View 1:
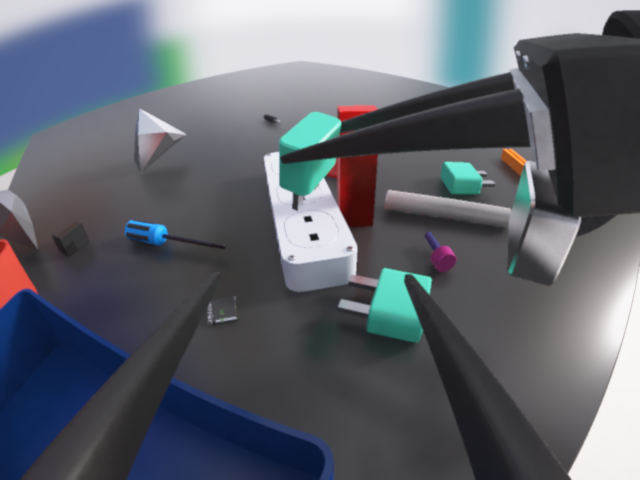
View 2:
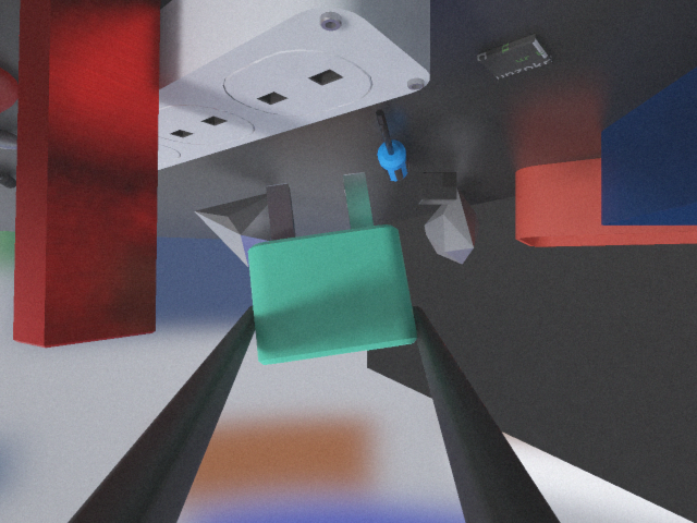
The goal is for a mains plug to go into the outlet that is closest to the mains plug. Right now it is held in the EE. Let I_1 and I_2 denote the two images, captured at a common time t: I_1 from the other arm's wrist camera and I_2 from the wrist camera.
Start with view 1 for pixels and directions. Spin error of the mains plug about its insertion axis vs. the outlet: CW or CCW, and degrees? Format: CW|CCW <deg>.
CW 38
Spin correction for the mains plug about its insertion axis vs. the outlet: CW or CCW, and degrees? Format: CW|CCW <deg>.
CCW 38
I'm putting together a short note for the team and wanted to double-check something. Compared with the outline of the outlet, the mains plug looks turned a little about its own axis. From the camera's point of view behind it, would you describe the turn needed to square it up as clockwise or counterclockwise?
Counterclockwise
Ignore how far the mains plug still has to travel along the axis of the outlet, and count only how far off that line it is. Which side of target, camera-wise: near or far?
Near.
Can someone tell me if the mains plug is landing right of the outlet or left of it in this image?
It's landing left of it.
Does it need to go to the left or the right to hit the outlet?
right
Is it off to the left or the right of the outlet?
left
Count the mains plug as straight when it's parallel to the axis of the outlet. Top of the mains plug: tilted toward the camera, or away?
Toward
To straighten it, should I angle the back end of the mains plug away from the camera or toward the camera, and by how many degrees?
Away from the camera, 13 degrees
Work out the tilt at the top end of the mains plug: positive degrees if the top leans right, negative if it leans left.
+6°
